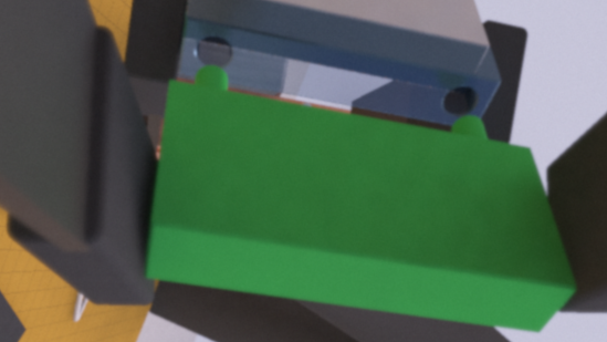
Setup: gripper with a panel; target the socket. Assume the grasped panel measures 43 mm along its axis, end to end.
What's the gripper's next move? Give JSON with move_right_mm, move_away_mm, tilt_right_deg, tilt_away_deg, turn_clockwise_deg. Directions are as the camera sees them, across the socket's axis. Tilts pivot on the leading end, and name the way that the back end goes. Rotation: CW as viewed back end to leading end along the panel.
{"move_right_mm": 0.1, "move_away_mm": 0.1, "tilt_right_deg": 0, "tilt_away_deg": 0, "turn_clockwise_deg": 0}

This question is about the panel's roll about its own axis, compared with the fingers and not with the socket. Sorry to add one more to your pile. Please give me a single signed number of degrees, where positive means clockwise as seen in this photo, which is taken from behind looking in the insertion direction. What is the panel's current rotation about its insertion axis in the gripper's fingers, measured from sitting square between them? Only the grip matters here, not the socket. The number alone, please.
12
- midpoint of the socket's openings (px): (340, 78)
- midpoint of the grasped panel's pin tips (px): (343, 102)
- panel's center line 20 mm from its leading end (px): (351, 177)
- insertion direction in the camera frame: [0.00, -0.79, 0.61]
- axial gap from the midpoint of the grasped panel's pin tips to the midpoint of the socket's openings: 7.6 mm
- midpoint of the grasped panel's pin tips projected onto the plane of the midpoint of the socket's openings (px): (340, 77)
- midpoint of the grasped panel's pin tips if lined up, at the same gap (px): (343, 102)
